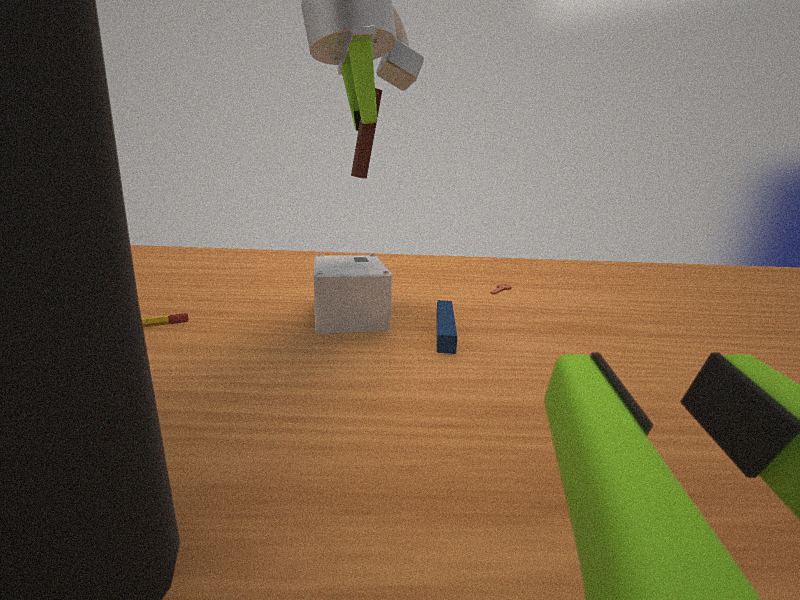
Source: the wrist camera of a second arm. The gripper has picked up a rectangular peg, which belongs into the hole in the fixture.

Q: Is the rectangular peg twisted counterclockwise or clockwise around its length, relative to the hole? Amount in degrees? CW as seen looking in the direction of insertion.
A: Counterclockwise, 4.2 degrees
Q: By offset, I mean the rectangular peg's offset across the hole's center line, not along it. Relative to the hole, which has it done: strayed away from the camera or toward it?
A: away
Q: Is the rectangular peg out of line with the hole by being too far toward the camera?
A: No
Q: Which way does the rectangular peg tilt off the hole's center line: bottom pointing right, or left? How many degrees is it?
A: Left, 9.9 degrees
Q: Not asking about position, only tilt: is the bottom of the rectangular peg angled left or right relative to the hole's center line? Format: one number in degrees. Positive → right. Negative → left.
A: -9.9
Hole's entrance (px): [361, 259]
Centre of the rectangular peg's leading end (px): [358, 177]
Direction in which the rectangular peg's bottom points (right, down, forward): [-0.21, 0.95, 0.25]
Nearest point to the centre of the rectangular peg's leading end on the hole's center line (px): [361, 176]
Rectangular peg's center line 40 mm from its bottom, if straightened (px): [358, 132]
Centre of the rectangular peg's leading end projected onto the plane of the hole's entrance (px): [358, 256]
